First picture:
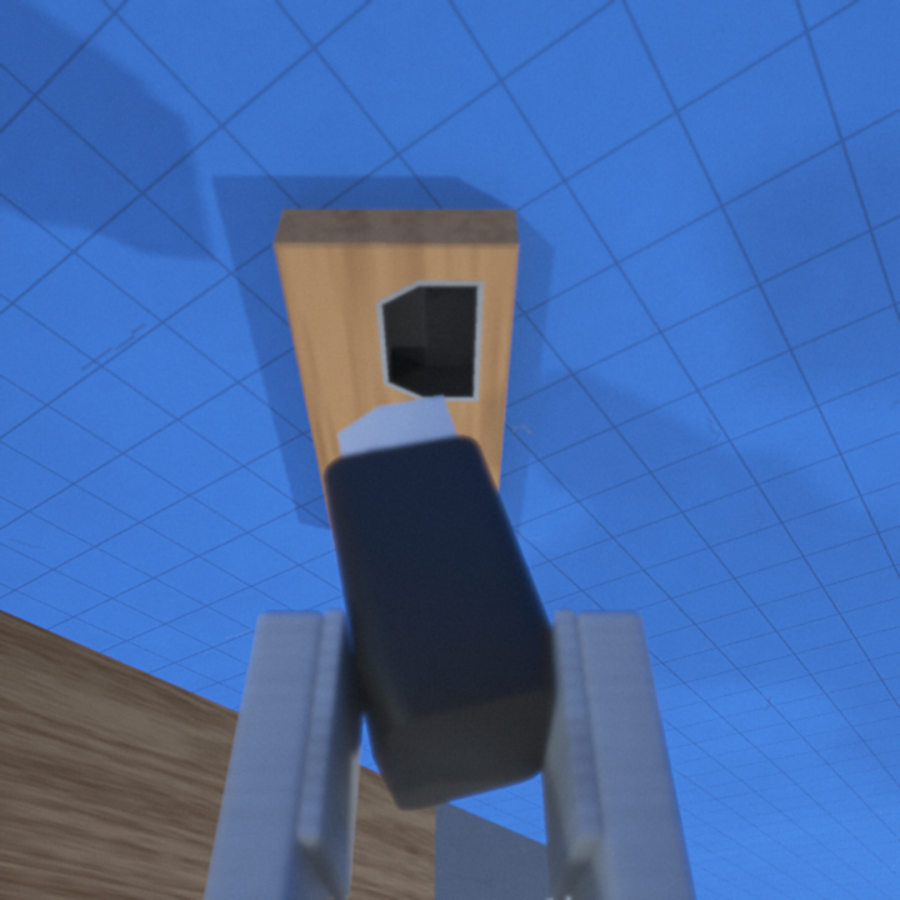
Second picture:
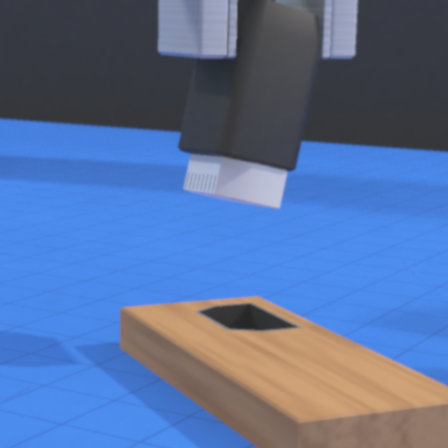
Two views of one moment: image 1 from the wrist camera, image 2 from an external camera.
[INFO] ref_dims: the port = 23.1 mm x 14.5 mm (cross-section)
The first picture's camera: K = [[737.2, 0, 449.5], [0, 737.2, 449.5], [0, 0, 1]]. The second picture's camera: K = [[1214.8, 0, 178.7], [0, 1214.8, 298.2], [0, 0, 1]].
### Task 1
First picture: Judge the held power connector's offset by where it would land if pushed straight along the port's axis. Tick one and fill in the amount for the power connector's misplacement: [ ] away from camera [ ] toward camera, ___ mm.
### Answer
Toward camera, 1 mm
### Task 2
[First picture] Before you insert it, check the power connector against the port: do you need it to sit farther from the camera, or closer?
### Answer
Farther
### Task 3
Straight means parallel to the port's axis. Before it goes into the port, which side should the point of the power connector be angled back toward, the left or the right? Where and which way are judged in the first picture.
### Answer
It should be angled back toward the right.
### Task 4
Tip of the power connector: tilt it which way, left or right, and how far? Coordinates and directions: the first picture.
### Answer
13° to the right
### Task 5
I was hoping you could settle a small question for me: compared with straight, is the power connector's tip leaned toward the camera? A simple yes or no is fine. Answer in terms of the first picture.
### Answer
No
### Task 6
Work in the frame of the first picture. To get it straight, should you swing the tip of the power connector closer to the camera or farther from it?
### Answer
closer
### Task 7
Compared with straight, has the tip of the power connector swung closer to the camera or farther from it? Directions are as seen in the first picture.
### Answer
farther
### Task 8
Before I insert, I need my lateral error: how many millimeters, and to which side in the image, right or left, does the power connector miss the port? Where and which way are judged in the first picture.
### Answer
4 mm, left
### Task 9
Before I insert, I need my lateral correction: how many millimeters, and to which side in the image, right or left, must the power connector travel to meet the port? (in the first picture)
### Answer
4 mm, right
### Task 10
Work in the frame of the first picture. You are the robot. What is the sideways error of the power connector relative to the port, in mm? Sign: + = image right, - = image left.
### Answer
-4 mm
